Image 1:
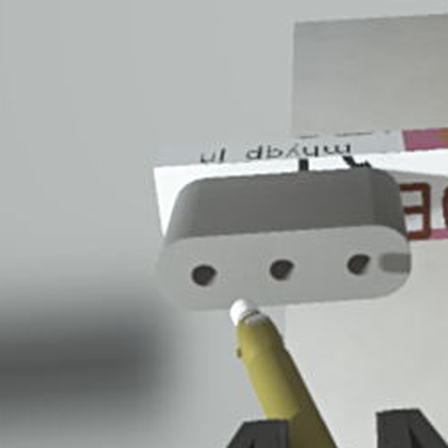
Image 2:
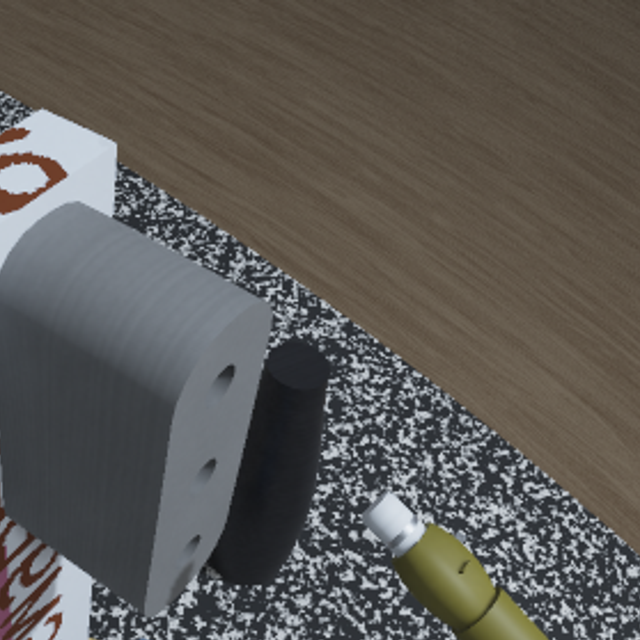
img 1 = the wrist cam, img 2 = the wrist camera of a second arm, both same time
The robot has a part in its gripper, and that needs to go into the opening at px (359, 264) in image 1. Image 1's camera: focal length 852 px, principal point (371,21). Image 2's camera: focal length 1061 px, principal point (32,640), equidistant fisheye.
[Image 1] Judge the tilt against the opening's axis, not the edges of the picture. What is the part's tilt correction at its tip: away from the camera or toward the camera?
The tip needs 3.1° toward the camera.
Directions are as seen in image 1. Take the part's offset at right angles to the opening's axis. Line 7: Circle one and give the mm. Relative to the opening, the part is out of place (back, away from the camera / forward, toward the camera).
Forward, toward the camera, 3.6 mm
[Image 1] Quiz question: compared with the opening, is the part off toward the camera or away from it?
Toward it
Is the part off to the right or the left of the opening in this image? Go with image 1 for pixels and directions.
The left
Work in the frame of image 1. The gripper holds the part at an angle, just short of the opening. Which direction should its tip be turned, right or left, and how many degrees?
Right, 19.6 degrees
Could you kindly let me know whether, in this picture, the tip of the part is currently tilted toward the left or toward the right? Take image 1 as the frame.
The tip is tilted toward the left.
